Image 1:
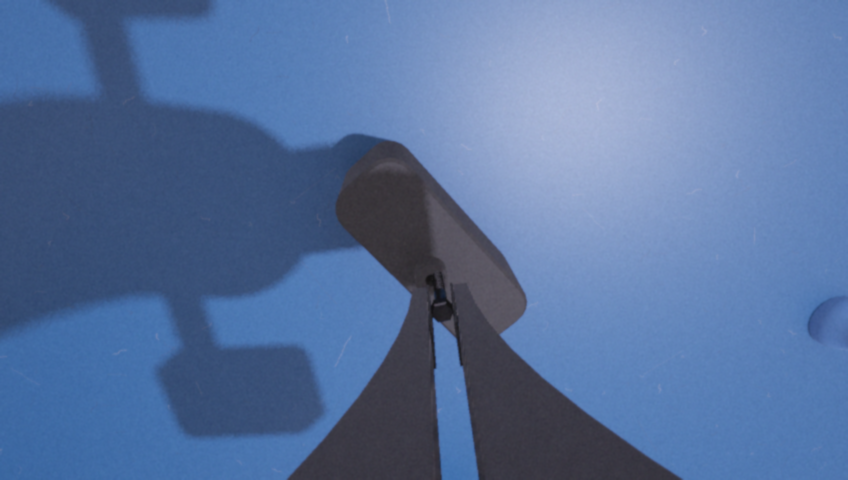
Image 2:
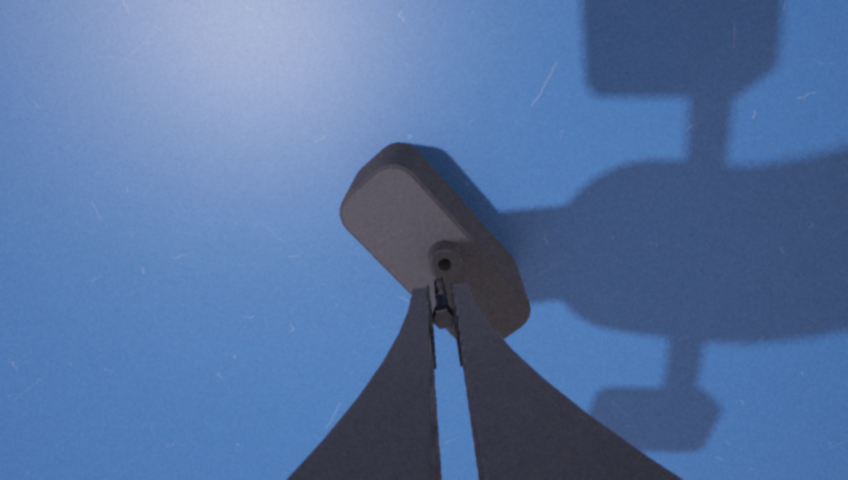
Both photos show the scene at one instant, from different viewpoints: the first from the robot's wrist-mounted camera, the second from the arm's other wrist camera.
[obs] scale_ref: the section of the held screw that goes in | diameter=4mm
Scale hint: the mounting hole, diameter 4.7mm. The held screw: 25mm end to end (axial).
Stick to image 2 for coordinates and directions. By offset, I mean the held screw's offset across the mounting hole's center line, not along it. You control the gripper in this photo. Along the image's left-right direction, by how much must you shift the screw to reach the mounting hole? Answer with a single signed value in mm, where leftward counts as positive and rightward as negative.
-2 mm
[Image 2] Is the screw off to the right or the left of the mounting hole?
It's off to the left.
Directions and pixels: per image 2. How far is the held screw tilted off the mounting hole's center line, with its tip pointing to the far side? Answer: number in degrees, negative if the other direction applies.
1
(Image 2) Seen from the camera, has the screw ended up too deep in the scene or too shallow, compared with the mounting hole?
Too deep
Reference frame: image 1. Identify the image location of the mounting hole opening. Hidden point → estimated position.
(431,280)
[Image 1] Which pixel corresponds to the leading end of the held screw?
(438,275)
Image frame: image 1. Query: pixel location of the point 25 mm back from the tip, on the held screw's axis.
(442,313)
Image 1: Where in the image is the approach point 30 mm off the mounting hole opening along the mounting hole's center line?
(439,323)
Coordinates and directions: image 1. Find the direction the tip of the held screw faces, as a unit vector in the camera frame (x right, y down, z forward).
[-0.02, -0.37, 0.93]
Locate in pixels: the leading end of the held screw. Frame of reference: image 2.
(439,281)
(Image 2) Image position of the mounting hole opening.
(444,264)
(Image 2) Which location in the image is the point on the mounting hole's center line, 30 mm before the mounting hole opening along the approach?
(446,309)
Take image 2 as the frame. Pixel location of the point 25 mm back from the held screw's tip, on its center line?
(443,319)
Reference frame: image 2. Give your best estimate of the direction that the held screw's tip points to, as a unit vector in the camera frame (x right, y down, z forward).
[-0.02, -0.37, 0.93]
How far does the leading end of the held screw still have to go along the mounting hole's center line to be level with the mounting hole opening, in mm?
5 mm
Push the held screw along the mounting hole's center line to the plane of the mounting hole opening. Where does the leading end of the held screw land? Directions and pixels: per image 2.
(439,275)
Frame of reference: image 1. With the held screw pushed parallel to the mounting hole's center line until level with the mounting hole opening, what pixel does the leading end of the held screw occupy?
(437,269)
